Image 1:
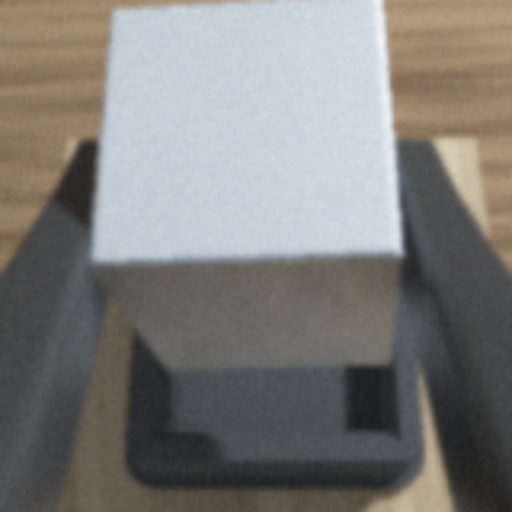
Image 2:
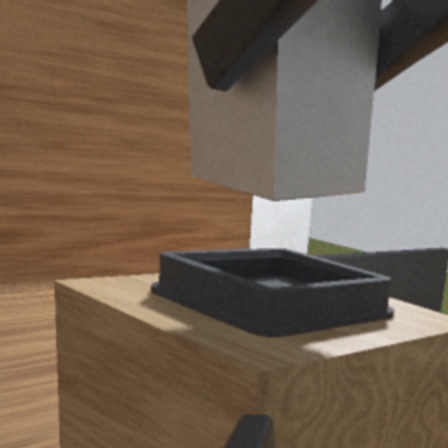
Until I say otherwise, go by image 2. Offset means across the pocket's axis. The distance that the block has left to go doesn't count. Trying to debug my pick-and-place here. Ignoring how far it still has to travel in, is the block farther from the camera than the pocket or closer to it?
Farther

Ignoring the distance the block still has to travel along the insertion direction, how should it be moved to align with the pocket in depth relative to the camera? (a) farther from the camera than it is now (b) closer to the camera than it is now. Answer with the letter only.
b

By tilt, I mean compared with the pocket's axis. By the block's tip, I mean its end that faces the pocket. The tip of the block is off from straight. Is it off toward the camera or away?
away

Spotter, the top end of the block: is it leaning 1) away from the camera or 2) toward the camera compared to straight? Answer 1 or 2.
2

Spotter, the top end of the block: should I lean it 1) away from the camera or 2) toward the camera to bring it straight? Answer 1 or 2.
1

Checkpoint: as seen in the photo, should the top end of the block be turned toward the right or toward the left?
right

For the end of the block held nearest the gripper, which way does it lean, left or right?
left

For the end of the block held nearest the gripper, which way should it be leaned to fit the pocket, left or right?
right

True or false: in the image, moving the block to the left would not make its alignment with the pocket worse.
False

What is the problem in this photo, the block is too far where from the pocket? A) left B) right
A

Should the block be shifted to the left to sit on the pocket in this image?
No
